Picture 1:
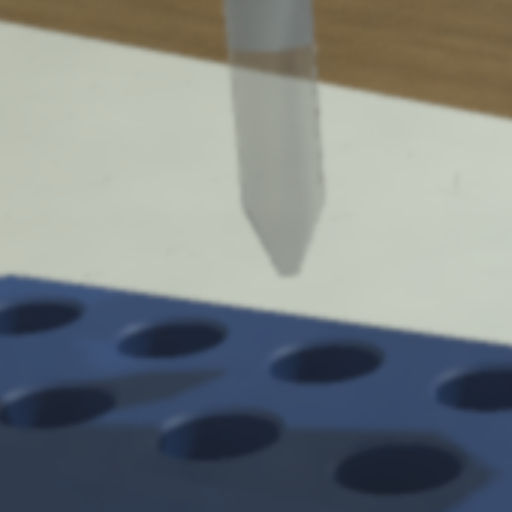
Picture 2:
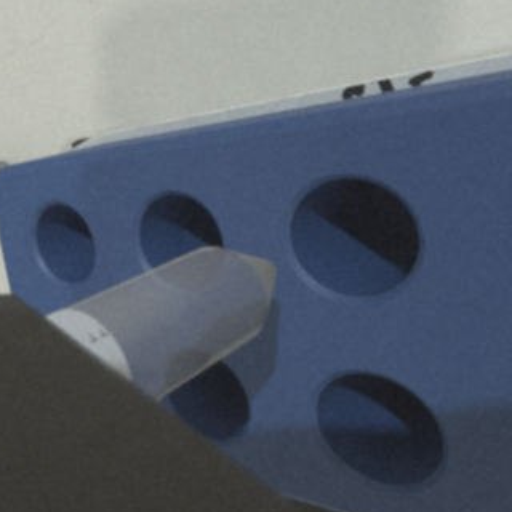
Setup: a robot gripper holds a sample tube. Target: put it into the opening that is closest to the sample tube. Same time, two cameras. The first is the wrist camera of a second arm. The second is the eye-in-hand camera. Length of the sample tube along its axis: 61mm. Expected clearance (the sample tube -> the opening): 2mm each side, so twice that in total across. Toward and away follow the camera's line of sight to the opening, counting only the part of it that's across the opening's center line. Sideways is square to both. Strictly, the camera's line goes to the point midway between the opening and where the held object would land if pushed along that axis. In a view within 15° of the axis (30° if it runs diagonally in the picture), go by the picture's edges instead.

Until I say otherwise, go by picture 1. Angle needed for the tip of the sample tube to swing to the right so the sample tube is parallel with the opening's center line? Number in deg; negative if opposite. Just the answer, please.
0
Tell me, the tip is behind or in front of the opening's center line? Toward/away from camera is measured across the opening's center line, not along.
behind
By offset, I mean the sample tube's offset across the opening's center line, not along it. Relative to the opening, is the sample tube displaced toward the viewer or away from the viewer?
Away from the viewer
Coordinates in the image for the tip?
(289, 273)
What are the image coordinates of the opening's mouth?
(324, 360)
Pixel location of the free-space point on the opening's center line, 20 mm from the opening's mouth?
(313, 212)
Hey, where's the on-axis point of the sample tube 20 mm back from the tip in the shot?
(277, 121)
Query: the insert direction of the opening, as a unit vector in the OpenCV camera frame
[0.04, 0.94, 0.34]
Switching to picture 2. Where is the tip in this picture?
(265, 270)
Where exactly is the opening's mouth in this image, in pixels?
(347, 240)
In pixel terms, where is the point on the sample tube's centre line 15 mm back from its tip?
(187, 313)
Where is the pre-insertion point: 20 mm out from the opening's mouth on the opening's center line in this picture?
(259, 289)
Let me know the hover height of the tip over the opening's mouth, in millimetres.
11.6
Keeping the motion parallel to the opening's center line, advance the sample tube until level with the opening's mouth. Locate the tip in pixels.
(314, 244)
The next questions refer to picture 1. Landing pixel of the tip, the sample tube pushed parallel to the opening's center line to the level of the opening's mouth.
(295, 358)
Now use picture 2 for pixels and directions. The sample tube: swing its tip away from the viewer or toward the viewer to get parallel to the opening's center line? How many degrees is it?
0°
